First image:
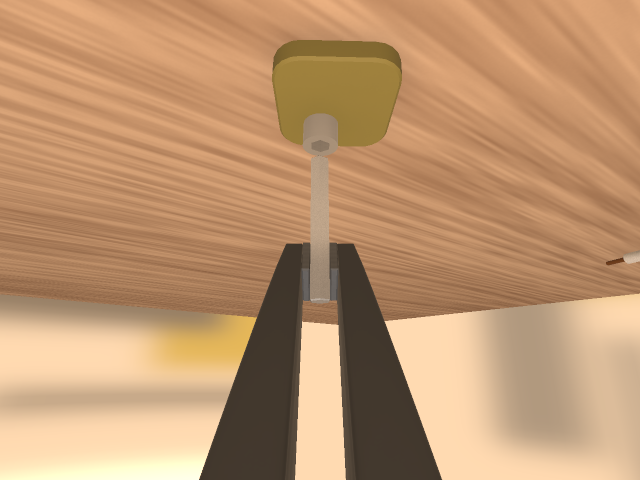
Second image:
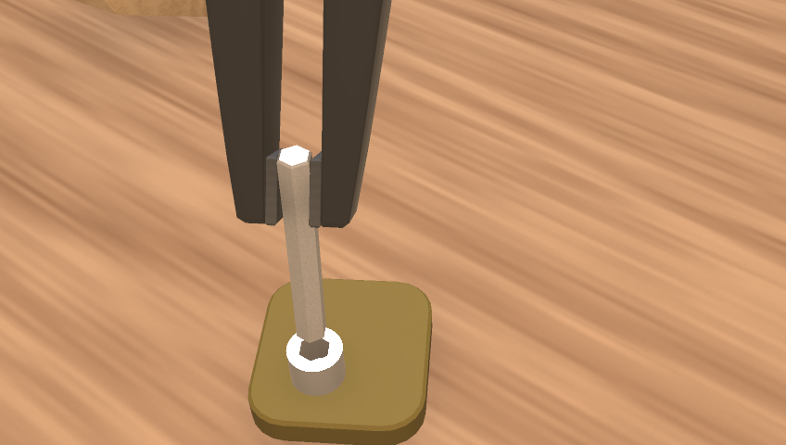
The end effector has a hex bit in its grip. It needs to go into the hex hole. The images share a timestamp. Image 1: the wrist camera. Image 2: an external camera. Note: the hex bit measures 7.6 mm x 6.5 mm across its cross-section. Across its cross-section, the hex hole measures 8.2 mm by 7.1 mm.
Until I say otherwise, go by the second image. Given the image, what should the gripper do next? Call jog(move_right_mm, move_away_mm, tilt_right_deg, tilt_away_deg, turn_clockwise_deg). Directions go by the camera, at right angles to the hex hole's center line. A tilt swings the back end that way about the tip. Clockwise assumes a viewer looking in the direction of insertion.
jog(0.1, -0.1, -2, -1, 0)
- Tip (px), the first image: (319, 160)
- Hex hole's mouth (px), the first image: (320, 146)
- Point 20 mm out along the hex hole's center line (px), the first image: (318, 191)
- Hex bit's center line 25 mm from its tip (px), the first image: (319, 219)
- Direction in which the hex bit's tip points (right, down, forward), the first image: [0.00, -0.94, 0.35]
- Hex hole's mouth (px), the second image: (314, 348)
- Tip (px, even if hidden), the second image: (311, 332)
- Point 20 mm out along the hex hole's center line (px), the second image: (306, 295)
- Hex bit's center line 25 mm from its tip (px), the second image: (304, 259)
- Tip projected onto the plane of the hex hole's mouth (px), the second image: (314, 348)
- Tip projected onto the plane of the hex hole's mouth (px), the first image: (320, 146)
